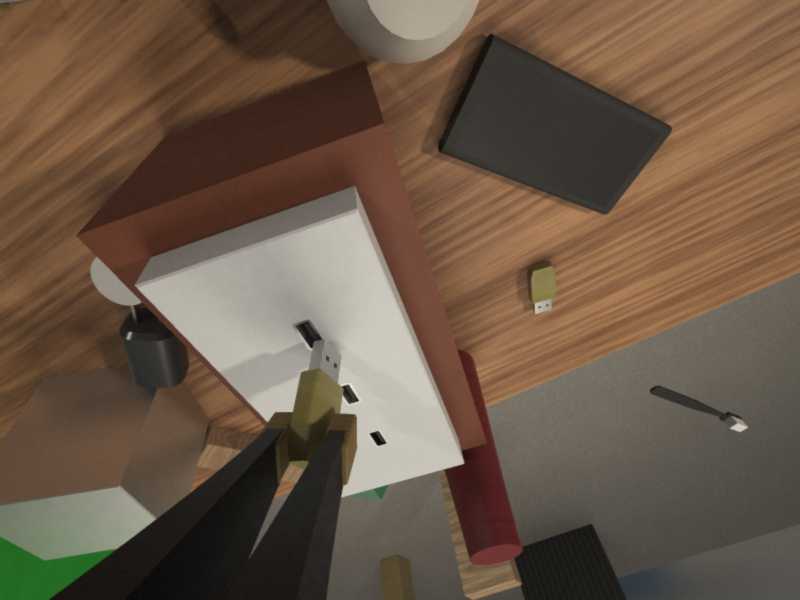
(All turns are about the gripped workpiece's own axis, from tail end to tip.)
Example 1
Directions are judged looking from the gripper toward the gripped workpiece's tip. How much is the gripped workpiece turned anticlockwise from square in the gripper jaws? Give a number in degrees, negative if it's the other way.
21
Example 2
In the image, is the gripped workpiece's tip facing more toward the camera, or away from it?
away
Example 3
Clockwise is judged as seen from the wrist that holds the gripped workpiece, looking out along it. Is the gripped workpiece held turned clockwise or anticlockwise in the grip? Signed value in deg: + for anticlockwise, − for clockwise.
21
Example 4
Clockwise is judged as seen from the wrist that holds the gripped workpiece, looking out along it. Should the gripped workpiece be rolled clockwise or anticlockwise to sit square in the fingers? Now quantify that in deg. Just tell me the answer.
clockwise, 21°
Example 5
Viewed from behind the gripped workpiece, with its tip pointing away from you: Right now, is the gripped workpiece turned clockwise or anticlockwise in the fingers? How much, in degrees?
anticlockwise, 21°
